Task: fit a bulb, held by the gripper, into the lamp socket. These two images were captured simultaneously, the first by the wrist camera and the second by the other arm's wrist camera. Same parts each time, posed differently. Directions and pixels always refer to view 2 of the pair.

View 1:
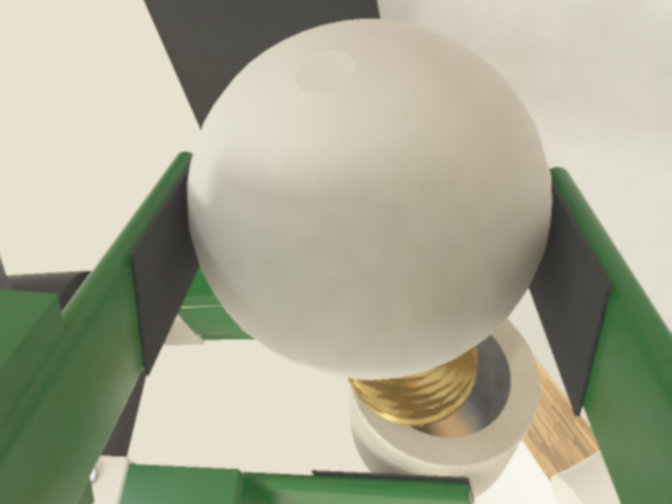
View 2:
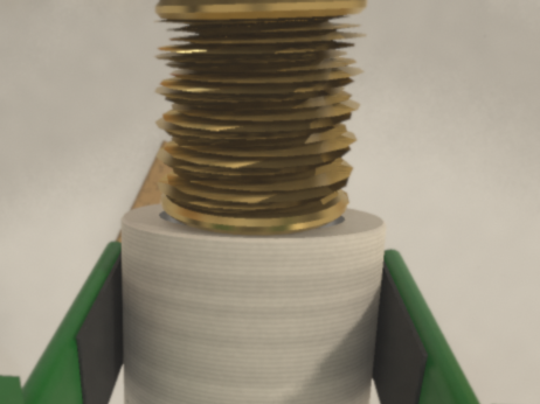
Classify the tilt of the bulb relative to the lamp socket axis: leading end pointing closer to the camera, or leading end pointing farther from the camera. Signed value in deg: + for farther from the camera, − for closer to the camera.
10
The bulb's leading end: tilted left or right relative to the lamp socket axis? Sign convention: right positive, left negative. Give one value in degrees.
0
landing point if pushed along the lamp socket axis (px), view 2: [251, 221]

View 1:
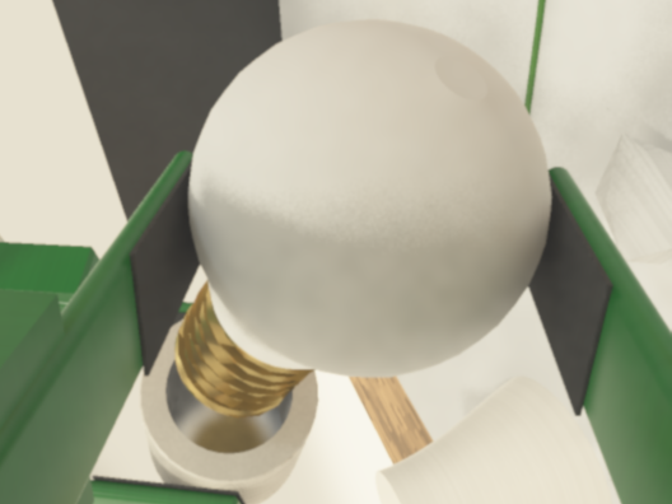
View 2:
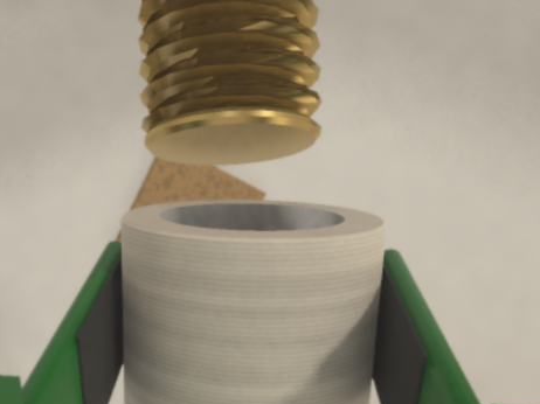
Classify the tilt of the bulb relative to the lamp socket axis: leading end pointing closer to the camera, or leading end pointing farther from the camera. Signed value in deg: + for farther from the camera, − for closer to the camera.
-16
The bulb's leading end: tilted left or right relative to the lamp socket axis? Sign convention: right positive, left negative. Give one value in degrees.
4
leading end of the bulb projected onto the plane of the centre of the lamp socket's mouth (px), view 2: [229, 214]
